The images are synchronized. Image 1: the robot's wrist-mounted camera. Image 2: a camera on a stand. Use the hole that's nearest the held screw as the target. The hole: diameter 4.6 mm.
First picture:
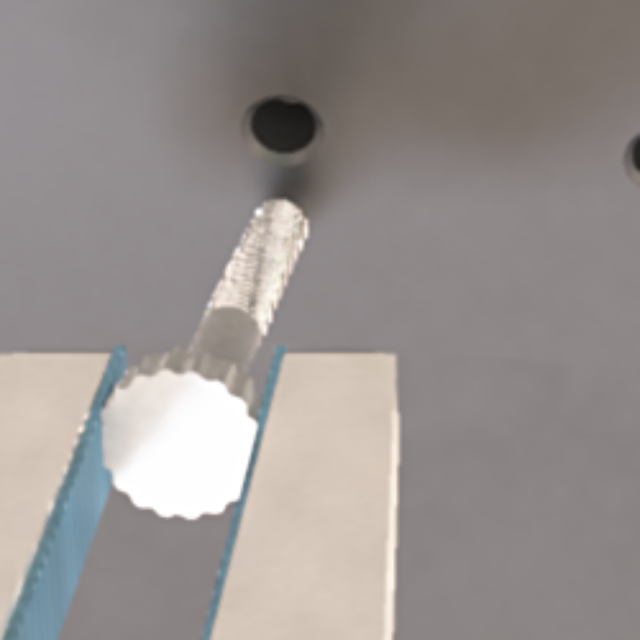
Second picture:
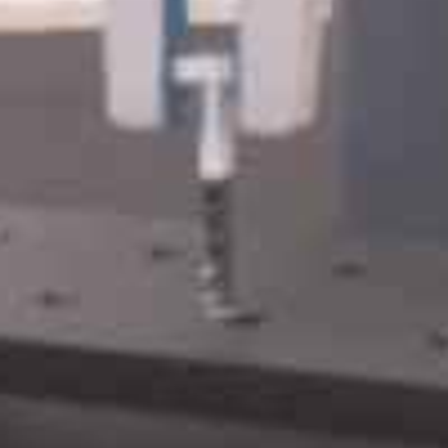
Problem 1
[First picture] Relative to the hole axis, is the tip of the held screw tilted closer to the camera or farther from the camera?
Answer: Farther

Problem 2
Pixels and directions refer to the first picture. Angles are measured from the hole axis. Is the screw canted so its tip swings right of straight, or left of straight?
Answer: Right

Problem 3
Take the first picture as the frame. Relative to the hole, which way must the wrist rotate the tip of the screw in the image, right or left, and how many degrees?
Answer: Left, 6 degrees

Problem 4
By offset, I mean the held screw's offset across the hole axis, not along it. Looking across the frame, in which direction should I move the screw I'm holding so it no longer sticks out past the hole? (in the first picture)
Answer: To the left.

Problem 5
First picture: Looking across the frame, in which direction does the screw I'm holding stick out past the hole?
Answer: To the right.

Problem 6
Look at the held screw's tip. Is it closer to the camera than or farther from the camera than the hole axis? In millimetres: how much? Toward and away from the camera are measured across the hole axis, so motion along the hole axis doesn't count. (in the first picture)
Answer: Farther, 6.3 mm

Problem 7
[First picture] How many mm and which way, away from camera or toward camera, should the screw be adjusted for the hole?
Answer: 6.3 mm toward the camera.
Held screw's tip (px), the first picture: [280, 224]
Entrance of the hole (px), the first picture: [282, 130]
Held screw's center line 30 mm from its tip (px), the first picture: [180, 440]
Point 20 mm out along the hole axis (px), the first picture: [247, 306]
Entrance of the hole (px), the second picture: [246, 318]
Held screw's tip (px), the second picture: [222, 313]
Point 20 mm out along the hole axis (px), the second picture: [240, 156]
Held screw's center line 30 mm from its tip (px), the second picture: [214, 61]
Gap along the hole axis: 2.2 mm
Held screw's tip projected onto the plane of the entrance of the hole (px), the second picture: [222, 331]
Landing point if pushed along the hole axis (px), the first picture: [284, 207]
